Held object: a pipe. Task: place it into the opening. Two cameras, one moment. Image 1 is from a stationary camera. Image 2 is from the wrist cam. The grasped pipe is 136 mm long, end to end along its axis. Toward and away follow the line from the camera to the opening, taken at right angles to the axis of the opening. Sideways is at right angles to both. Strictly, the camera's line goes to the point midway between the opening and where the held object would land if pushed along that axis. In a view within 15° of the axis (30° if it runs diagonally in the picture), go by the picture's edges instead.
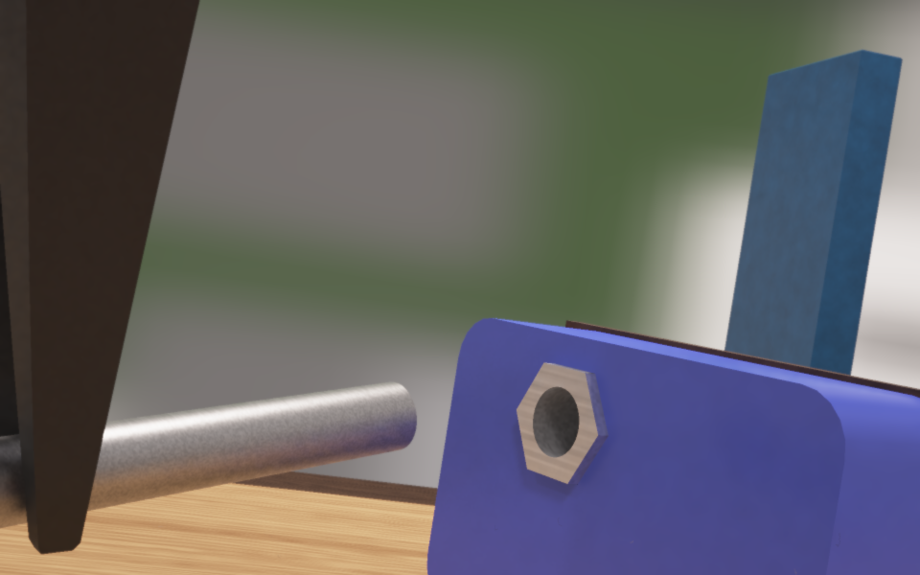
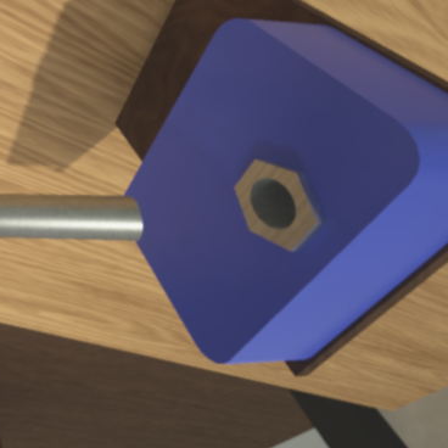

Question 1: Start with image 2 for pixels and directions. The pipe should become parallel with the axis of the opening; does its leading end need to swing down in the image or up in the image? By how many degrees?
Up, 1°

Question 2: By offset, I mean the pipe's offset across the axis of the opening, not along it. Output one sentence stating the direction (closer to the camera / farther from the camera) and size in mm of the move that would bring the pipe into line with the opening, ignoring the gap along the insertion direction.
Move it 4.5 mm closer to the camera.

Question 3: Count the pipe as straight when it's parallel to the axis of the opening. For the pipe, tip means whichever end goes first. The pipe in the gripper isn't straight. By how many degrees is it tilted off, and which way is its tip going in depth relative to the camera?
13°, tip toward the camera

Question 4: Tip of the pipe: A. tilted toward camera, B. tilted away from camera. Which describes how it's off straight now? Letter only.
A

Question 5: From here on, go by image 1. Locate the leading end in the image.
(393,415)

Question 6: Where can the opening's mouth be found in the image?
(555,421)

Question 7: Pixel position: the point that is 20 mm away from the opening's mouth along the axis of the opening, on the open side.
(469,416)

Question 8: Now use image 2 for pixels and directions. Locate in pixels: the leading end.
(132,218)

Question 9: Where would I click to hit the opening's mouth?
(271,203)

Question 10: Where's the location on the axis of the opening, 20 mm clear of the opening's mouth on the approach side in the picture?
(207,202)

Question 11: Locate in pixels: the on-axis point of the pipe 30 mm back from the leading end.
(18,215)

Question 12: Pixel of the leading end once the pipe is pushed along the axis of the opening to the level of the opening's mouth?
(261,217)

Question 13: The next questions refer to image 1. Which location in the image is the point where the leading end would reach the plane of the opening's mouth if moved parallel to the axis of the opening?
(576,427)
